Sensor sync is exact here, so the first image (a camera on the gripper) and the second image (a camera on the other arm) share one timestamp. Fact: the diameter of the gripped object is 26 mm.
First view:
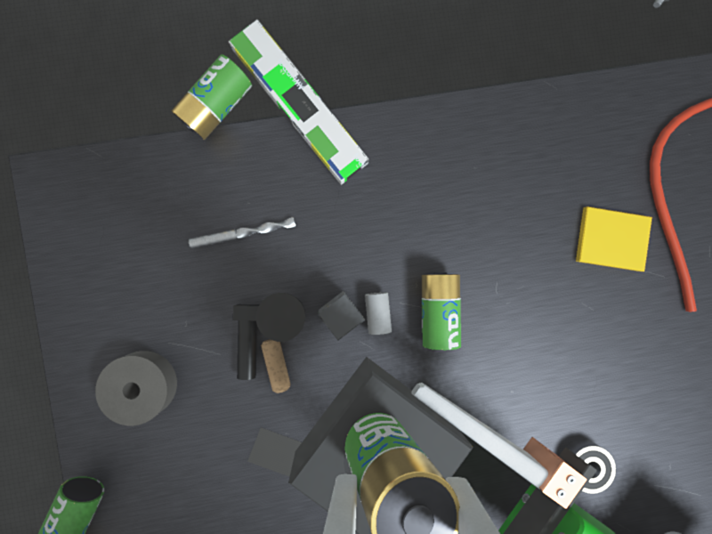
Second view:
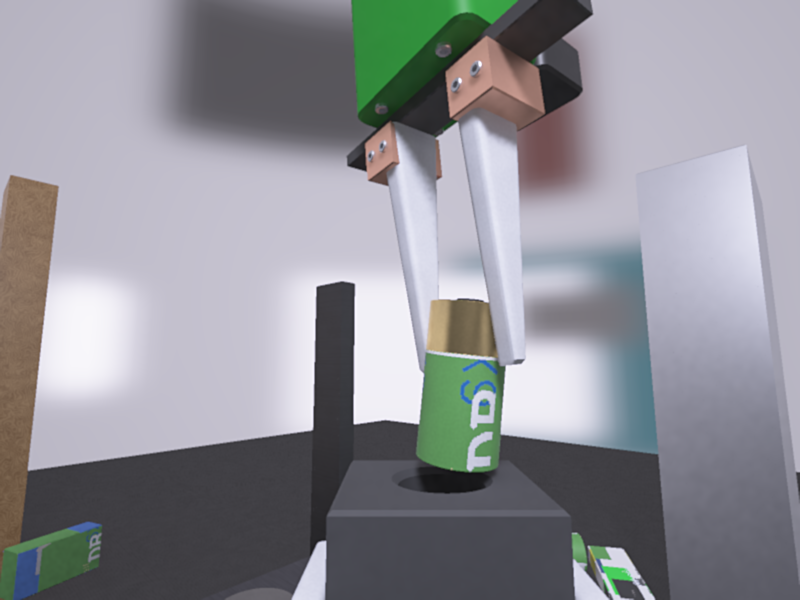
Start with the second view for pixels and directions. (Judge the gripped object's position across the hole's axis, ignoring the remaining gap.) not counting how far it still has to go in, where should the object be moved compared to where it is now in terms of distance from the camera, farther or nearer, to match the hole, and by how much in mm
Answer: nearer, 7.3 mm
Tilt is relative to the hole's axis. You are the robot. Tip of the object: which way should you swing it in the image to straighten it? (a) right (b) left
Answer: a
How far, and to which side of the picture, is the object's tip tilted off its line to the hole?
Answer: 6° to the left
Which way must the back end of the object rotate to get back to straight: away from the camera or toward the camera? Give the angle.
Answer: Away from the camera, 4°
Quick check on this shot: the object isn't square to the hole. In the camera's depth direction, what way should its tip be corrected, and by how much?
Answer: Toward the camera, 4°
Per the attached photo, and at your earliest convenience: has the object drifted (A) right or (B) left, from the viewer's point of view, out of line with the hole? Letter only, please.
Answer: A
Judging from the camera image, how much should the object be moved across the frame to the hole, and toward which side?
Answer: 4.7 mm toward the left
